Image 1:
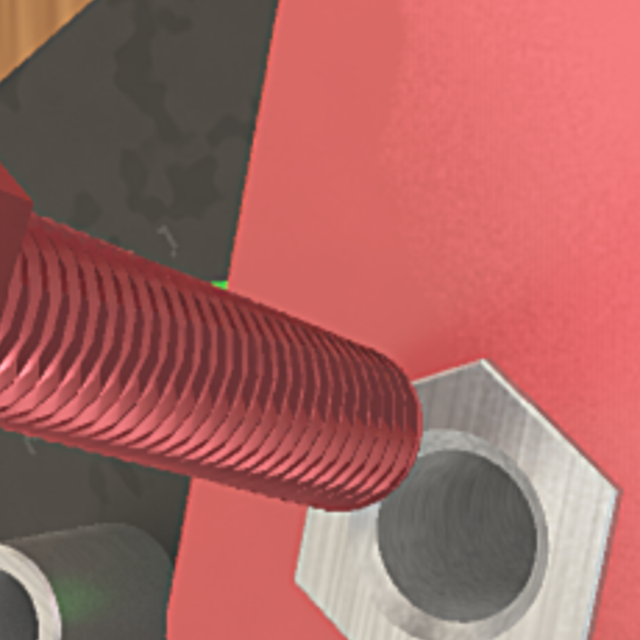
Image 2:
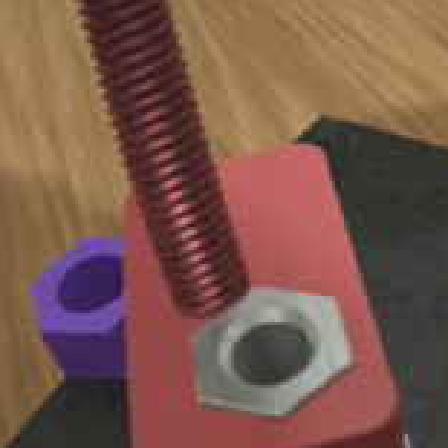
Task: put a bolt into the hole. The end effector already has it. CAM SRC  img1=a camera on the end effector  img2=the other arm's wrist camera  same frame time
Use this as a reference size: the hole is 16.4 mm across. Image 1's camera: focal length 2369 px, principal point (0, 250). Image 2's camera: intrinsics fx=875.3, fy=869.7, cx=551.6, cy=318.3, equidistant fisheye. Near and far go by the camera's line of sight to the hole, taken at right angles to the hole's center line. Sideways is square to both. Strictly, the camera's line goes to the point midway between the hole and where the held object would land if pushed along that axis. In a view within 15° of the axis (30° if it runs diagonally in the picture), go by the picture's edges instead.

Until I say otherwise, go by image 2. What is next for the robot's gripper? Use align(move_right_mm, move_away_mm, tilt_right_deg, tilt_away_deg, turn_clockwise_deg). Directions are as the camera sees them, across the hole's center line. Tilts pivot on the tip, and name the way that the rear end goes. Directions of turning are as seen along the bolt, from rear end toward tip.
align(7.0, -9.9, 0, -12, 0)
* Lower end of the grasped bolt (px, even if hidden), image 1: (348, 429)
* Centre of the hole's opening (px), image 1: (446, 538)
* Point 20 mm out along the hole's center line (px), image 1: (348, 560)
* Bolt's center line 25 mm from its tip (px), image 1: (217, 386)
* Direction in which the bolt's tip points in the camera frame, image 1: [0.56, 0.20, 0.80]
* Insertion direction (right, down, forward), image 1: [0.58, 0.00, 0.81]
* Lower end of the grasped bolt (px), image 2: (213, 295)
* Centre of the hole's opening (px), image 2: (268, 345)
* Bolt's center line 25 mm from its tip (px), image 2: (175, 181)
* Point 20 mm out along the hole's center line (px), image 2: (245, 271)
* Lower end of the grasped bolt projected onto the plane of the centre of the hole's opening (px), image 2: (223, 323)
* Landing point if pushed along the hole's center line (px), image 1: (387, 424)

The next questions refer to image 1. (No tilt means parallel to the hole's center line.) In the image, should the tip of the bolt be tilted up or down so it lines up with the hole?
up

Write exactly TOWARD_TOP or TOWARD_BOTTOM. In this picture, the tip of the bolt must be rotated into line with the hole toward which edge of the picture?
TOWARD_TOP
